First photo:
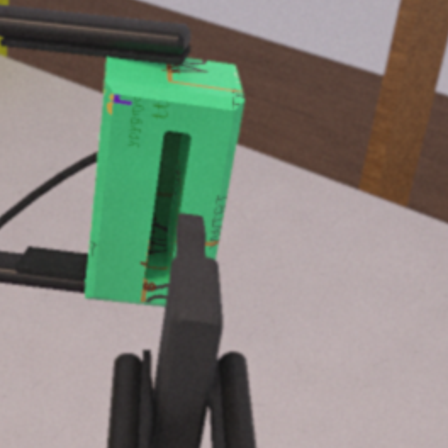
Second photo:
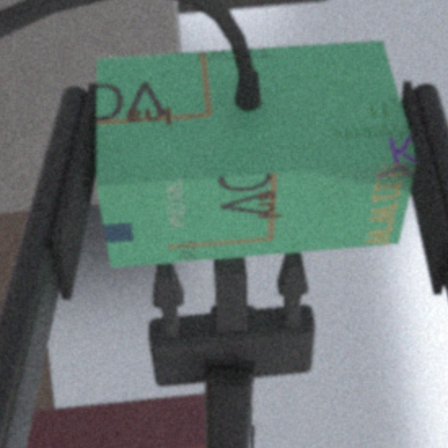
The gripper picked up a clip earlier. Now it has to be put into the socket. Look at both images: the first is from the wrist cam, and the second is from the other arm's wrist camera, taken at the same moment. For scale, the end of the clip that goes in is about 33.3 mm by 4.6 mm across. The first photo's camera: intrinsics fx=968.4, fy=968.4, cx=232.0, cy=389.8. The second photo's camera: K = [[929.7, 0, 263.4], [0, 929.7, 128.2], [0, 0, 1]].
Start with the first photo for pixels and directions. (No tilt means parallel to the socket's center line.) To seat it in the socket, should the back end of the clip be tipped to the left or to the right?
right
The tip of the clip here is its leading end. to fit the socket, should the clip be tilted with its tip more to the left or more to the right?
left
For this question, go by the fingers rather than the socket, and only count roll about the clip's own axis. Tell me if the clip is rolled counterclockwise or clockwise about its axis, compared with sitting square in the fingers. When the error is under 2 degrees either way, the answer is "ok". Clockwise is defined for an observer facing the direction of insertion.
Clockwise
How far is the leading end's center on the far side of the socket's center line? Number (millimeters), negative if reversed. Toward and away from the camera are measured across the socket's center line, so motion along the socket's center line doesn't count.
3.2
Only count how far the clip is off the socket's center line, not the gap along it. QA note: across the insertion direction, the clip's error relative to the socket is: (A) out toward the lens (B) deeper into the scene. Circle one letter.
B
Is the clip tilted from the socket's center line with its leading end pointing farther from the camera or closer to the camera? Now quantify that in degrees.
Farther, 1 degree
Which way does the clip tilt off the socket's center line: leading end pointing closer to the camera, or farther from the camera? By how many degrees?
Farther, 1 degree
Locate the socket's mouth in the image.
[166, 210]
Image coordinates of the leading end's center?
[180, 286]
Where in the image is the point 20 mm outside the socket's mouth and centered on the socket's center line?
[169, 255]
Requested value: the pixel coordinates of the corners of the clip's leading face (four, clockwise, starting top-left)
[178, 212], [204, 215], [181, 354], [158, 352]
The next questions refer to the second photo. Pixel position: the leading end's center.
[229, 263]
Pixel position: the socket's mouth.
[246, 191]
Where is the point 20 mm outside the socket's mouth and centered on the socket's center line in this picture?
[245, 252]
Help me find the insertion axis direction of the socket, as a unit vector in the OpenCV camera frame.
[0.03, -0.66, -0.75]
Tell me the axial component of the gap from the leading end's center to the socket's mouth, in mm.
26.9 mm
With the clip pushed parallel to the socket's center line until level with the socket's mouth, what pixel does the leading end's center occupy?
[229, 183]
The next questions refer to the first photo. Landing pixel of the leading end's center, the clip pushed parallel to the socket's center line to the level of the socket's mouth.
[175, 224]
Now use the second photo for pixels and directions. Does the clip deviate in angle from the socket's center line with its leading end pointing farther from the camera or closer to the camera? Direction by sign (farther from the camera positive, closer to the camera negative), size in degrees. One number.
2
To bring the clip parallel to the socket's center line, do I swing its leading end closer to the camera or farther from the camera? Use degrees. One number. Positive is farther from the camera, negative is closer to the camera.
-2
